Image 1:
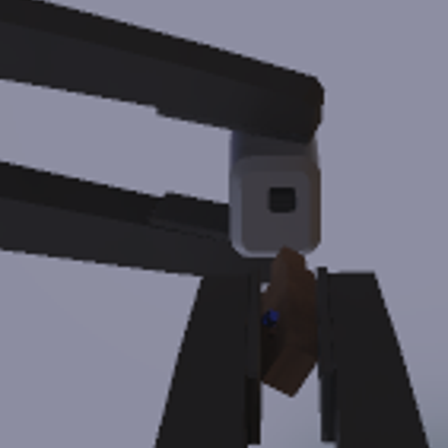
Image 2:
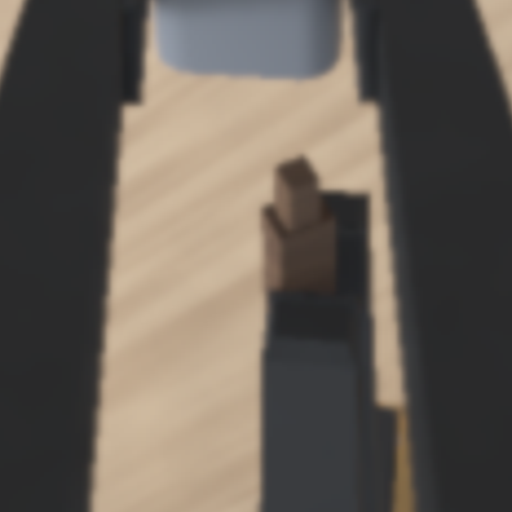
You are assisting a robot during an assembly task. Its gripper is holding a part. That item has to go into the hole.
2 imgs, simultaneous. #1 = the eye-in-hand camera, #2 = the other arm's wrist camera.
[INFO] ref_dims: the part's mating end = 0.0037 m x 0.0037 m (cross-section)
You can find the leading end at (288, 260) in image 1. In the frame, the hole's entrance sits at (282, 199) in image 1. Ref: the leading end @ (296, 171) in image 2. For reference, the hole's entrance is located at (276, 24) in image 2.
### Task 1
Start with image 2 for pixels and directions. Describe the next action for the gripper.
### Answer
Turn the part 31° counterclockwise, as seen from its rear end. Shift the part 1 mm left. Then push it straight in.
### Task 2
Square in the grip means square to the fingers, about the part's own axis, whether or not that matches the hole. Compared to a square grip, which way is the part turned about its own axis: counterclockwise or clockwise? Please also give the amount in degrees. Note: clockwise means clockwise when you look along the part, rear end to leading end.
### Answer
Unclear from this view: probably between 36° clockwise and 6° clockwise. I'd look again from closer, or from another side.
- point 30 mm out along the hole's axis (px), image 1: (287, 300)
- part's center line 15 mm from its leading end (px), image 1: (289, 317)
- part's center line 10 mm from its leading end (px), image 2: (298, 236)
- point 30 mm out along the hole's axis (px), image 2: (285, 227)
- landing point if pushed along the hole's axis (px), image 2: (291, 23)
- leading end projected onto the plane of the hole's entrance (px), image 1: (284, 191)
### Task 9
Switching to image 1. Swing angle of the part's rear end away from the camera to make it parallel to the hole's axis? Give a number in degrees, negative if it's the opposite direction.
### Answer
0
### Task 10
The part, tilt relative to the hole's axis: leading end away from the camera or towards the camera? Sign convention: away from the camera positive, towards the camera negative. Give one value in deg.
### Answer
0
